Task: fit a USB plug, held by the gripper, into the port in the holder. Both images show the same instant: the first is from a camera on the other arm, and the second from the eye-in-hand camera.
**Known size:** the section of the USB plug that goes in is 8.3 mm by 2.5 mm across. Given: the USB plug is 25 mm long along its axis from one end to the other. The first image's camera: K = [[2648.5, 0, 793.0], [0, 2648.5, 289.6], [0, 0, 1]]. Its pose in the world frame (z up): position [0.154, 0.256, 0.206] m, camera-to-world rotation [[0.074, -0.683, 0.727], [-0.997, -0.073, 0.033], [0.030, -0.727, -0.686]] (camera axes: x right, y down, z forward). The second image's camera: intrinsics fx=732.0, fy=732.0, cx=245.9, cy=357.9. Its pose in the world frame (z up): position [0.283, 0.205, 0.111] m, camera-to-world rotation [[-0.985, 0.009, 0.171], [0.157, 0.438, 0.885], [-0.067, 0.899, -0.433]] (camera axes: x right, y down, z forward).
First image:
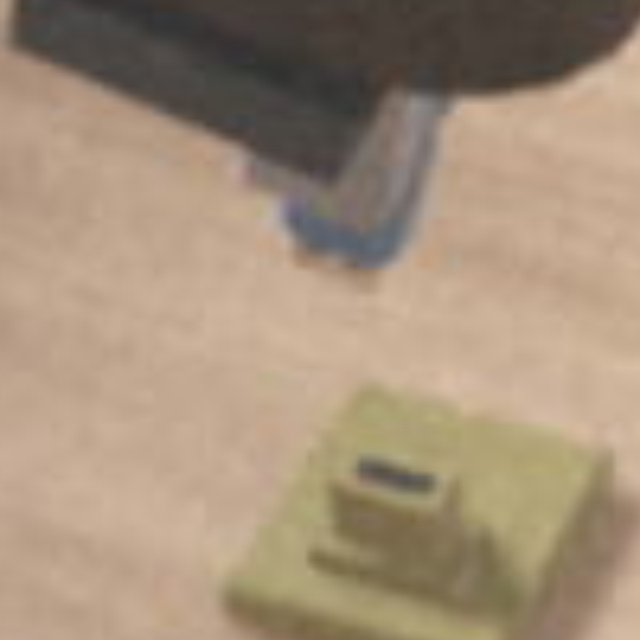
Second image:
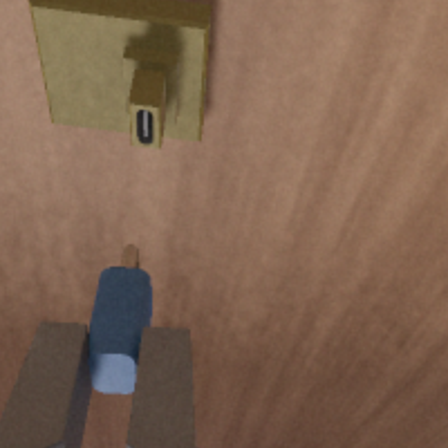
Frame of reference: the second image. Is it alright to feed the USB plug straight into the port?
No. Swing the USB plug's rear end 16 deg away from the camera, pivoting on its tip. Twist it 3 deg clockwise, as seen from its rear end. Move the USB plug 2 mm left and 3 mm toward the camera. Then guide it straight in.
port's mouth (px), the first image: [393, 477]
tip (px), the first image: [334, 272]
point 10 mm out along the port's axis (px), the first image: [386, 404]
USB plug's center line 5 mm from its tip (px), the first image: [343, 237]
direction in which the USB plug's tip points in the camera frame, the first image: [-0.28, 0.61, 0.74]
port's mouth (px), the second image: [145, 127]
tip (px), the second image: [132, 262]
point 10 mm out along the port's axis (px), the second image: [137, 171]
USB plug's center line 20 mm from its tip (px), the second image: [117, 349]
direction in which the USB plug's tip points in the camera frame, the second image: [0.01, -0.75, 0.66]
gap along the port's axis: 27 mm
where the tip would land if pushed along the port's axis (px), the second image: [151, 140]
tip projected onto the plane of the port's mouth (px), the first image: [359, 477]

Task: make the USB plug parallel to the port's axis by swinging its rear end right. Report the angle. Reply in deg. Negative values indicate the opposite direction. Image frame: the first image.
-13
